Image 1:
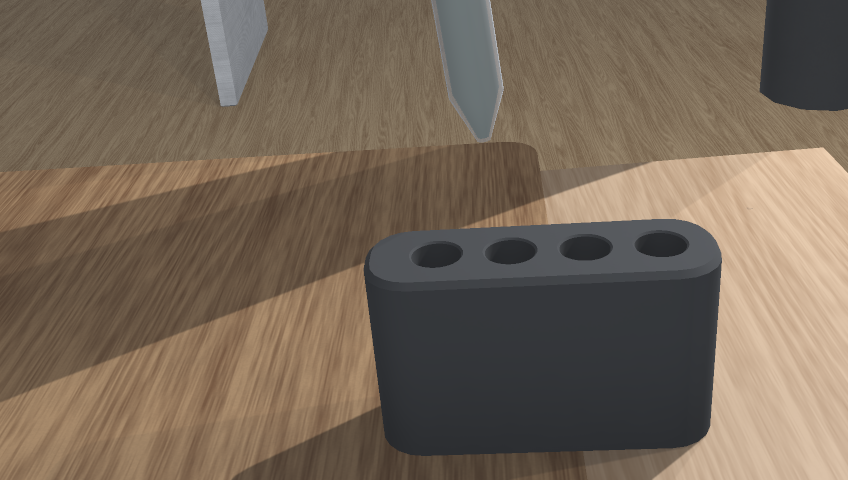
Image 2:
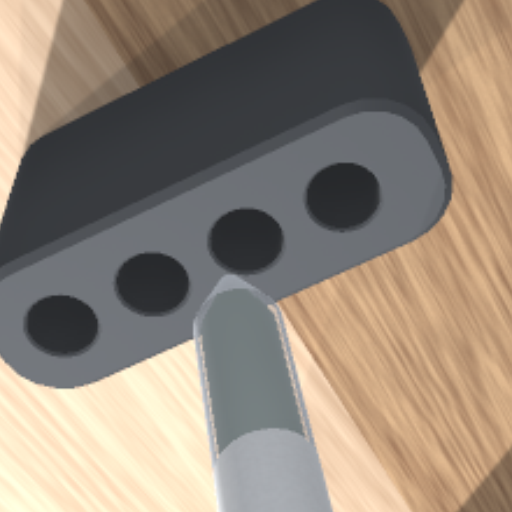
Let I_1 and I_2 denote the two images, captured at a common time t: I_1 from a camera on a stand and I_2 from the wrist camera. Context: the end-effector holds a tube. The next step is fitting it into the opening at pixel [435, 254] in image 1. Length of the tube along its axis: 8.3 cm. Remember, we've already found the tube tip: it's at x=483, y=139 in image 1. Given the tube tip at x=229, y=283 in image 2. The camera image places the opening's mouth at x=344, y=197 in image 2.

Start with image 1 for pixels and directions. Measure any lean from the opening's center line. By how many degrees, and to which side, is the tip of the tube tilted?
6° to the right

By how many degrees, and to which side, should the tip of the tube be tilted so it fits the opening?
6° to the left

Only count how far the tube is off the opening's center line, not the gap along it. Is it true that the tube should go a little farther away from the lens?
Yes

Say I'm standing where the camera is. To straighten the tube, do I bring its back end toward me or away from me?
Toward
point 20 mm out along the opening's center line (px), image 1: x=429, y=184
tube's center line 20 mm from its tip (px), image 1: x=469, y=55
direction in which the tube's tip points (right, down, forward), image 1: [0.18, 0.88, 0.43]
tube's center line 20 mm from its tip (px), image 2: x=245, y=364
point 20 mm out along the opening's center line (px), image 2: x=353, y=257
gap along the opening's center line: 37.7 mm
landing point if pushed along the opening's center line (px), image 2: x=230, y=163
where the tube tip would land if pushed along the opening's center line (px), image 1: x=491, y=281
